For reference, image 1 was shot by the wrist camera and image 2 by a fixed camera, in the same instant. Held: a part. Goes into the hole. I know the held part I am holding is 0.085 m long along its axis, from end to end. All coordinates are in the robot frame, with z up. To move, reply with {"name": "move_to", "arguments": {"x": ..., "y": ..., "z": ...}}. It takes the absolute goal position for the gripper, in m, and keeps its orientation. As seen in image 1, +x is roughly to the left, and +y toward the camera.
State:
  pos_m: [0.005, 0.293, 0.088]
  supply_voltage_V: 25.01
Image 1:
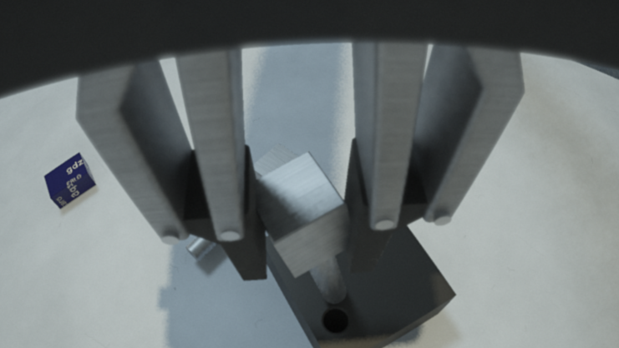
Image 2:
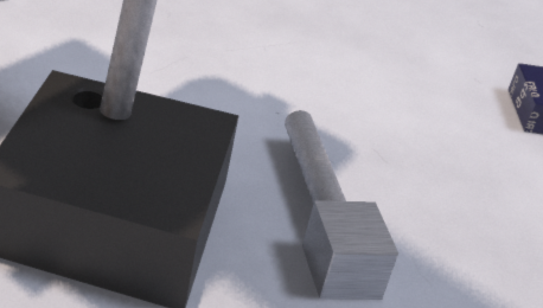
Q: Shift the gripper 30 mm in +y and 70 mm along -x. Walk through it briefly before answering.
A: Now at [0.005, 0.293, 0.088]
Move by [-0.070, 0.030, 0.000]
x: 0.005 - 0.070 = -0.065
y: 0.293 + 0.030 = 0.323
z: 0.088 + 0.000 = 0.088
=> {"name": "move_to", "arguments": {"x": -0.065, "y": 0.323, "z": 0.088}}
